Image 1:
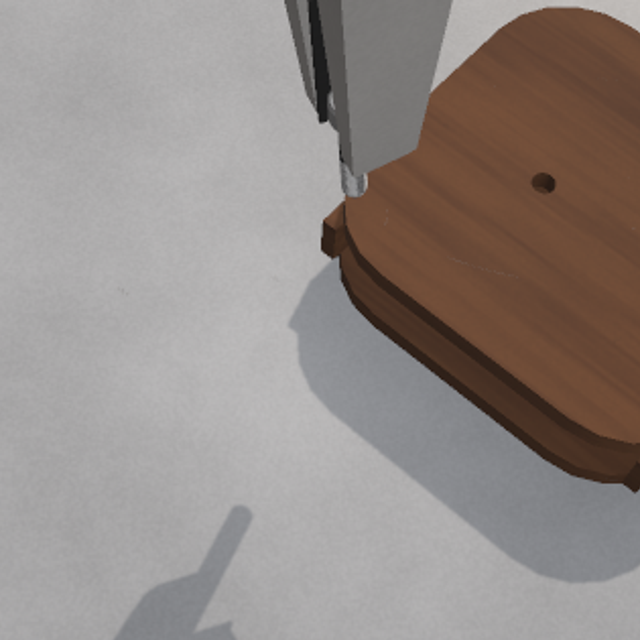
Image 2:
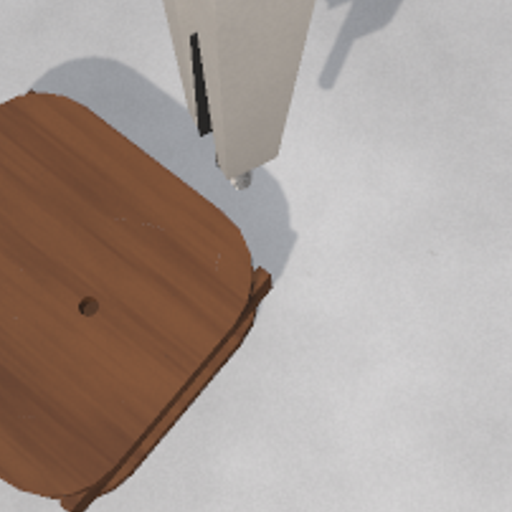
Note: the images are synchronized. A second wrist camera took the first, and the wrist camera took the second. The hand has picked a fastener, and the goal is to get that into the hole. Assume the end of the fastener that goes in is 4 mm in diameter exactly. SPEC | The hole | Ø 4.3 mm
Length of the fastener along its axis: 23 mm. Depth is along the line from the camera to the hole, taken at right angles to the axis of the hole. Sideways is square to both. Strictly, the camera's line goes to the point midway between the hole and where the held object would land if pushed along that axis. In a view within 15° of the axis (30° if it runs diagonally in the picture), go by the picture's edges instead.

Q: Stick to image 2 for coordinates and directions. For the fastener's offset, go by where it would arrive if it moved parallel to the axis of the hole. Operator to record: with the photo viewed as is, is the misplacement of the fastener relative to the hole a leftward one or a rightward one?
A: Rightward
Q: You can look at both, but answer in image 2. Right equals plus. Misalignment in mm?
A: 38.4 mm
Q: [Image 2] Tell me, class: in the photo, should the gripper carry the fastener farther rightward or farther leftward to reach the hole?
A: It should carry it farther leftward.
